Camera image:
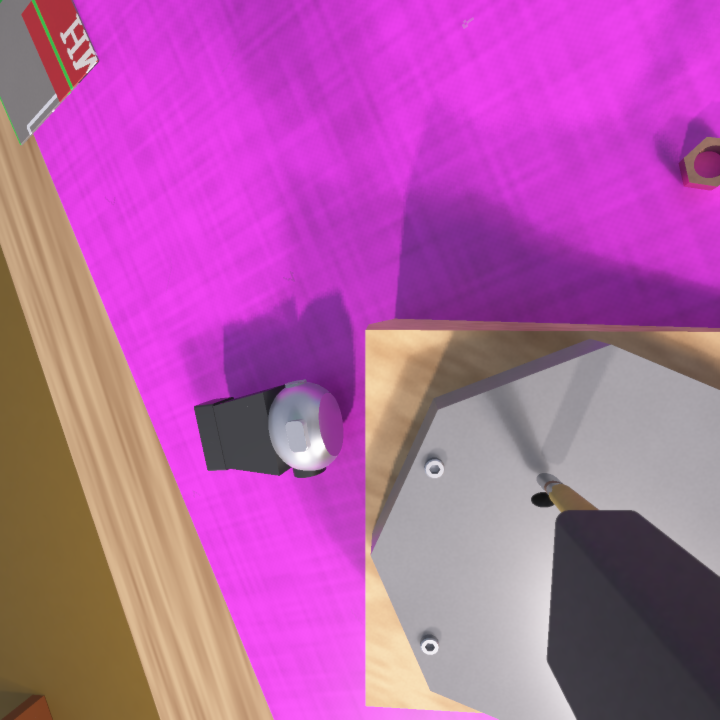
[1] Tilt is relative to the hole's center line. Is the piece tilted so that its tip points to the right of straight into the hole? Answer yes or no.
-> no
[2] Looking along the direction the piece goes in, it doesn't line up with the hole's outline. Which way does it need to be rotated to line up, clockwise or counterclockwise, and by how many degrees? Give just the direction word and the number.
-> counterclockwise 26
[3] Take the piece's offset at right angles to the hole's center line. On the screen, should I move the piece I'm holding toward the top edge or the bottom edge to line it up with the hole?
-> bottom
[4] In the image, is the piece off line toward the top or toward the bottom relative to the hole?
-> Toward the top
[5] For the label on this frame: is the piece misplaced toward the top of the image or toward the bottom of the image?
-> Top
